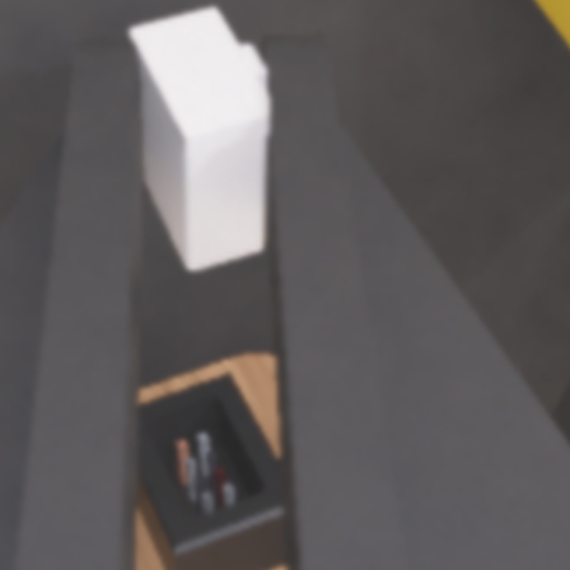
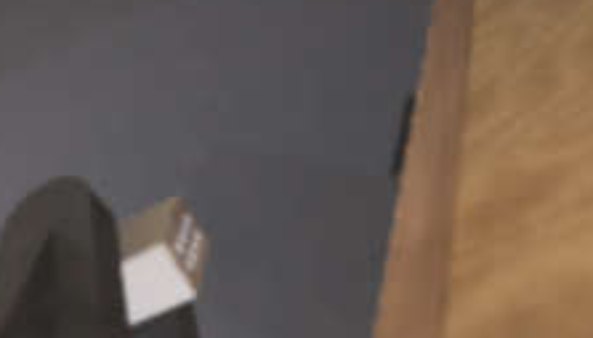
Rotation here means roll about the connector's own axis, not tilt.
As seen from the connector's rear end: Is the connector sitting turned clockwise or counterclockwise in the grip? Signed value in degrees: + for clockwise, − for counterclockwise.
-20.0
